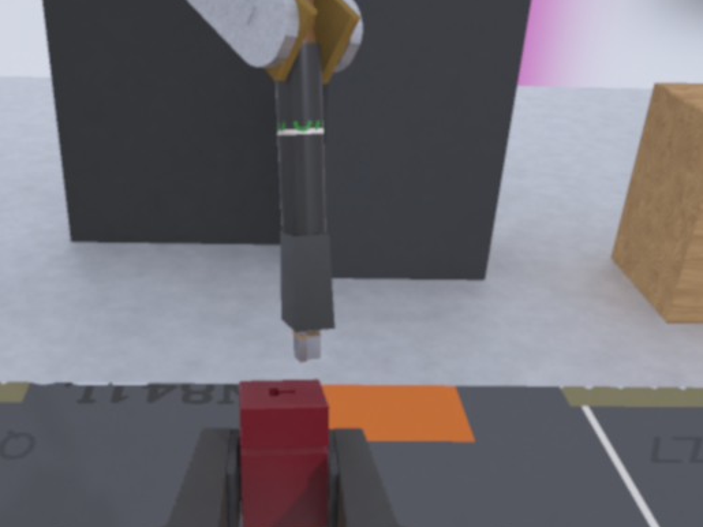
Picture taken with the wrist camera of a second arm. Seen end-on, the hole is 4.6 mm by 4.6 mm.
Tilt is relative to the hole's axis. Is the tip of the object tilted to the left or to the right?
The tip is tilted to the right.

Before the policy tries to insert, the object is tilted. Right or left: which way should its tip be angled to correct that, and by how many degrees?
Left, 2 degrees

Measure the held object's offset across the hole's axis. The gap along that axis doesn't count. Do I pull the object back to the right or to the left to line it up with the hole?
left

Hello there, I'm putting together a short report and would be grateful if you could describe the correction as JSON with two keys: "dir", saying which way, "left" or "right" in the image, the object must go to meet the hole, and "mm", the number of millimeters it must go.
{"dir": "left", "mm": 4.7}

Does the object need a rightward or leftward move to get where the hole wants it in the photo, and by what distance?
Leftward, 4.7 mm

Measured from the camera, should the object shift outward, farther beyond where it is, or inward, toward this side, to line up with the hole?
Inward

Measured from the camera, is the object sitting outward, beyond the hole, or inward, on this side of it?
Outward

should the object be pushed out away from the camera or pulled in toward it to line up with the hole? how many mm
pulled in toward the camera, 7.6 mm
